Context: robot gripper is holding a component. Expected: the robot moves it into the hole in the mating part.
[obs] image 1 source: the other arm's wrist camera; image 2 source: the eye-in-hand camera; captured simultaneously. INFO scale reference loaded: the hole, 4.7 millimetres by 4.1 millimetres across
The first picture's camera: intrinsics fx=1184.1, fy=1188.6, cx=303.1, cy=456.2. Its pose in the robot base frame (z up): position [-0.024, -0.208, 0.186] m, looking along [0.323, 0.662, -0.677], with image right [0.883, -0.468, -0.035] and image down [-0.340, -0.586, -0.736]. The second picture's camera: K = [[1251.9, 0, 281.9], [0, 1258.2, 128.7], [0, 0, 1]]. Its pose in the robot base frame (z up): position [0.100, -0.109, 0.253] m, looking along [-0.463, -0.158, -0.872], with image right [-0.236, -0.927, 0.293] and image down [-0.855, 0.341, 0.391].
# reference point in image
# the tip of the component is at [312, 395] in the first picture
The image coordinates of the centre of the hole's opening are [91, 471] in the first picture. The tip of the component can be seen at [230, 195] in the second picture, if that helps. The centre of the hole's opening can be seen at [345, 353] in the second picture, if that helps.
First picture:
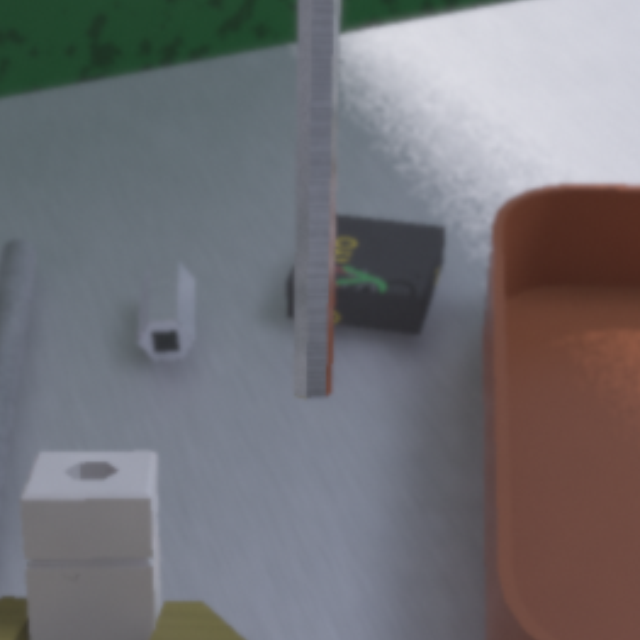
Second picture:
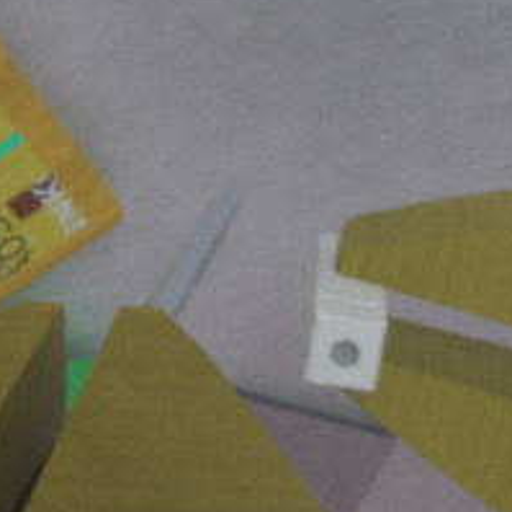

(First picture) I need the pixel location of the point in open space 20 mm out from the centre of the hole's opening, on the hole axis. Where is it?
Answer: [79, 233]

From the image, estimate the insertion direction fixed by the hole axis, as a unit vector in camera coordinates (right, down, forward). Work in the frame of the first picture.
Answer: [-0.02, 0.93, 0.37]

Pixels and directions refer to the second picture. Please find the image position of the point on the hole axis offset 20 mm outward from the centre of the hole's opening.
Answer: [344, 428]

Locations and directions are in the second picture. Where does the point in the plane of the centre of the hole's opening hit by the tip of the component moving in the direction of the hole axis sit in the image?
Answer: [231, 195]

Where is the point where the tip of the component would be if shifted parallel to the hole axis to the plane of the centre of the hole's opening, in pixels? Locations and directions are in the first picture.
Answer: [312, 398]

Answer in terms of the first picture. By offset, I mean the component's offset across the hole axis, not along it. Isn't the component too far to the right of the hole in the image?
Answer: Yes

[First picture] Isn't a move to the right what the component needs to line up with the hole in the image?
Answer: No

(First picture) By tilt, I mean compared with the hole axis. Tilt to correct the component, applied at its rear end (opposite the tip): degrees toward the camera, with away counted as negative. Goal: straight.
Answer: 6°

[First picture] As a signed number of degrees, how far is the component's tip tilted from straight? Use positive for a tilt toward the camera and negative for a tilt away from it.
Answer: +6°

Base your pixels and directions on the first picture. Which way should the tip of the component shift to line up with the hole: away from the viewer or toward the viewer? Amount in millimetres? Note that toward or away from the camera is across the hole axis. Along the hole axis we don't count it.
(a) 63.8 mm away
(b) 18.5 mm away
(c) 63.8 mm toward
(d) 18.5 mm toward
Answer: d

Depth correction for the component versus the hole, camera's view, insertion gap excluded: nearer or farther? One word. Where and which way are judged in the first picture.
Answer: nearer

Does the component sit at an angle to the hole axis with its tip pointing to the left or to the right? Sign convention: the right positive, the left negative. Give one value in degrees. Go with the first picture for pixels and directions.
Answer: 0
